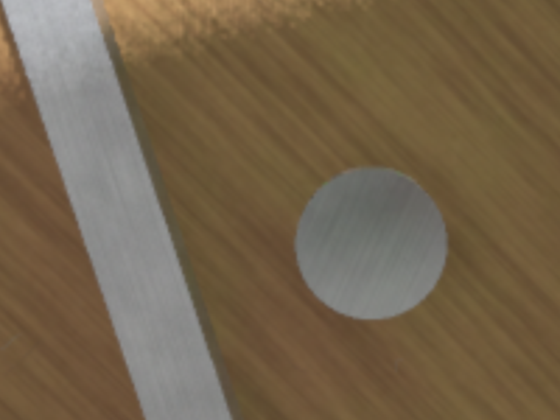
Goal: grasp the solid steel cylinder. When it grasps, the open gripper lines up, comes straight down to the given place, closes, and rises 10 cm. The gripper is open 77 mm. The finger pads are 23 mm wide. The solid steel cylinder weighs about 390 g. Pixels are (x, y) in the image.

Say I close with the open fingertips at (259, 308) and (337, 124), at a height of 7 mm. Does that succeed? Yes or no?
No
